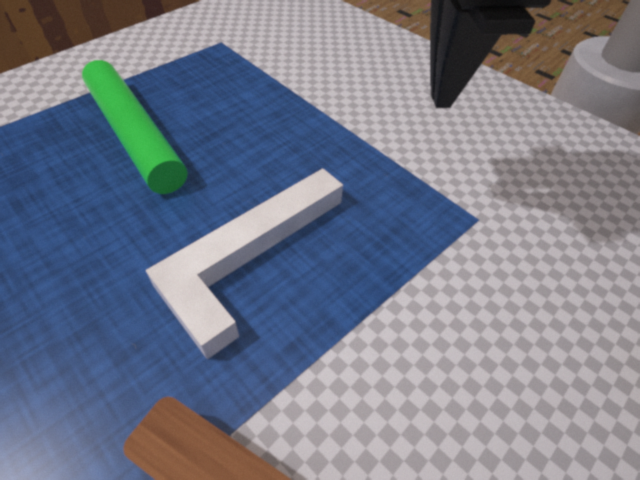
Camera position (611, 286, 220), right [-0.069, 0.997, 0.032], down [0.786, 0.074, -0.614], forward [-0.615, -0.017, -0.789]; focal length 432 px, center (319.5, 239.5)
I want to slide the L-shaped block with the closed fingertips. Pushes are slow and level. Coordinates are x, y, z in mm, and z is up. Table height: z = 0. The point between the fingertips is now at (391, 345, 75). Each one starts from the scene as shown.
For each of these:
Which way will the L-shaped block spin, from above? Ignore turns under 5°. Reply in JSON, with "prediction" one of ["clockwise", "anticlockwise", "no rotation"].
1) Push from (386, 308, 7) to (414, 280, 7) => {"prediction": "no rotation"}
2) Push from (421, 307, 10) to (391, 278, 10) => {"prediction": "anticlockwise"}
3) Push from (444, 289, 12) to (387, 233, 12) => {"prediction": "anticlockwise"}
